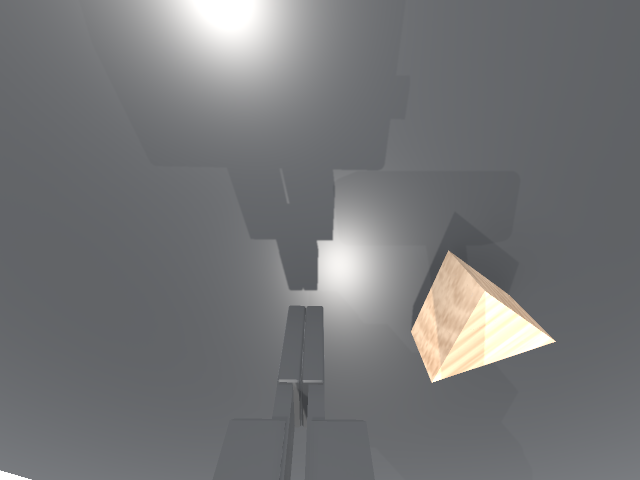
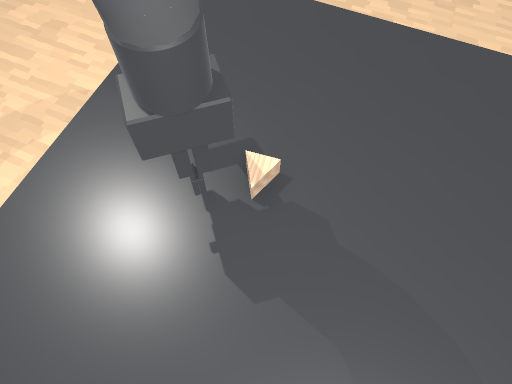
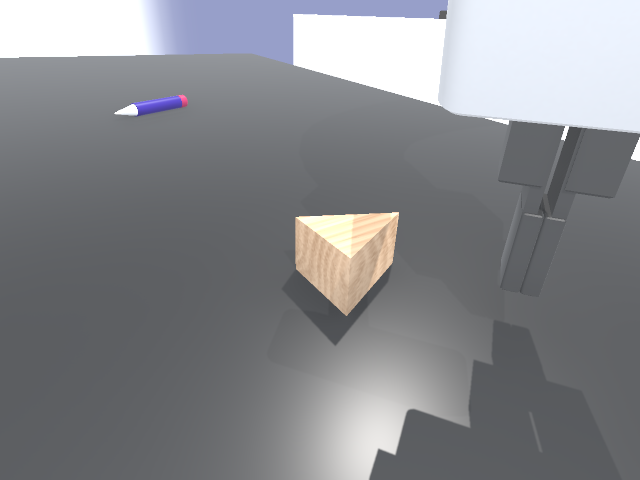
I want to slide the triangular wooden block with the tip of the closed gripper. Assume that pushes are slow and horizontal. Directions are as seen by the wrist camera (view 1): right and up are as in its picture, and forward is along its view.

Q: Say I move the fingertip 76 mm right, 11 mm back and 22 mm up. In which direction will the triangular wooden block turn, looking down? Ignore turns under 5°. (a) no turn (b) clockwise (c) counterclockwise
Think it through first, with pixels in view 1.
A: The push goes from (306, 327) to (496, 280).
In view 1, it goes mostly right.
The center of mass is at (469, 315). Projected to the push's height, it's at (479, 328).
The push's line passes above the center of mass.
Pushing right, above the center of mass, turns it clockwise.
Answer: b

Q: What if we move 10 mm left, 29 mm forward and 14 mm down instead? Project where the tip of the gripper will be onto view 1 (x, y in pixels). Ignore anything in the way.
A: (290, 334)

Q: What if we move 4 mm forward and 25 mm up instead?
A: (306, 268)

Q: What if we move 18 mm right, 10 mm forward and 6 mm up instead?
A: (344, 307)
